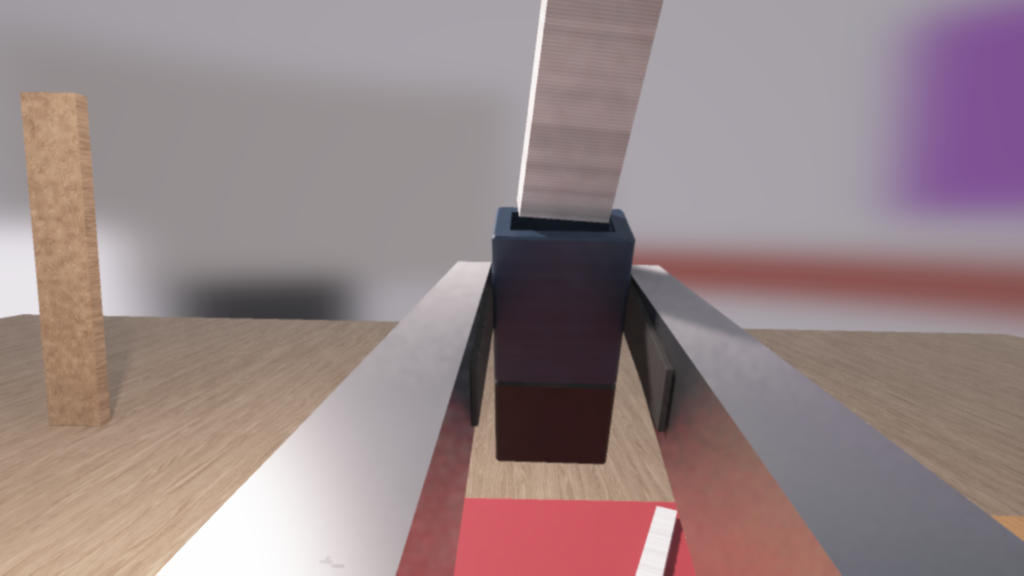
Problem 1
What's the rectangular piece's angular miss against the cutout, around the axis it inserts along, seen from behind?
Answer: 5 degrees counterclockwise

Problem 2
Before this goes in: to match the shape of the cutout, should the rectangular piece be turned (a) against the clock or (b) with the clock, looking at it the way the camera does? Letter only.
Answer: b

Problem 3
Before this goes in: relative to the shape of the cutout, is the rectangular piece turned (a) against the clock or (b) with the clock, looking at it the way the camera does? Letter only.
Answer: a

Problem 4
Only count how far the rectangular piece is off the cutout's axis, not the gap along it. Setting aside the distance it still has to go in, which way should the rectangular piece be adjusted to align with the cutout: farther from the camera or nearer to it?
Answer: Nearer

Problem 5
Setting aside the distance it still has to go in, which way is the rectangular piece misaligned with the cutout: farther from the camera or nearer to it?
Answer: Farther

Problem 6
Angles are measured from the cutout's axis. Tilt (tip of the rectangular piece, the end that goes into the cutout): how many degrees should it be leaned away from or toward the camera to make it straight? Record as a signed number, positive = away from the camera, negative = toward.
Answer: -6°

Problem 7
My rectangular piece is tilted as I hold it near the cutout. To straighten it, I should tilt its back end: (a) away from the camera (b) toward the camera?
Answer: a

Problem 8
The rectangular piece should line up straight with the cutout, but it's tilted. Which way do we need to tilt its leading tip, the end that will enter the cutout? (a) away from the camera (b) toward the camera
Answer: b

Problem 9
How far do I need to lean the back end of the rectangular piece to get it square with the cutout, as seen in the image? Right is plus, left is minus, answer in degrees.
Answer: -7°

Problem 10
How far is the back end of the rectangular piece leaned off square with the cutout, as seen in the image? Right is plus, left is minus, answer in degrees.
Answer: 7°

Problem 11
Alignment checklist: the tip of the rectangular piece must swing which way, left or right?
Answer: right
